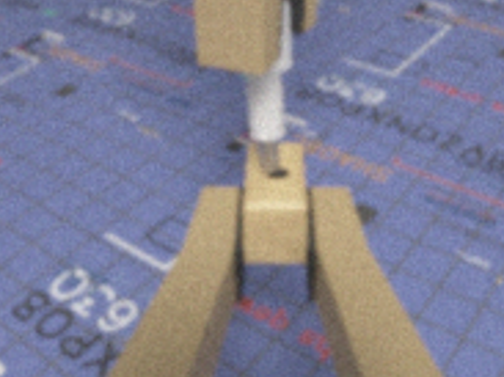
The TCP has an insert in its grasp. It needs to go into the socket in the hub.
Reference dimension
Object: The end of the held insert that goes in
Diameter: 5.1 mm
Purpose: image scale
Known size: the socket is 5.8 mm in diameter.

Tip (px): (269, 168)
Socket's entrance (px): (277, 173)
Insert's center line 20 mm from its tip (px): (264, 89)
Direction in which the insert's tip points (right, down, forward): [0.06, 0.90, 0.43]
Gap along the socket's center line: 1.7 mm
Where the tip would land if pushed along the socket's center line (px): (269, 174)
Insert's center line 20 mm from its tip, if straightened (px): (269, 91)

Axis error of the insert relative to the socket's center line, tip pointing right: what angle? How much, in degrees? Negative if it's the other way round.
3

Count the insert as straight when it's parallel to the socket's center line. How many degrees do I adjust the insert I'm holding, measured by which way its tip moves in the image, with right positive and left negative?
-3°

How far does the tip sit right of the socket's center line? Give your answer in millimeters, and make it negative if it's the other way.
-1.9

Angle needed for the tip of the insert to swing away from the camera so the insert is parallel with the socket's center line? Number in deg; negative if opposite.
3

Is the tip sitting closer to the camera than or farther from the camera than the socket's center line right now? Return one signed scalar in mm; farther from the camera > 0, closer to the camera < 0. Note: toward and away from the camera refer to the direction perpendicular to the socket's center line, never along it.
-0.7
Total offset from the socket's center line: 2.0 mm
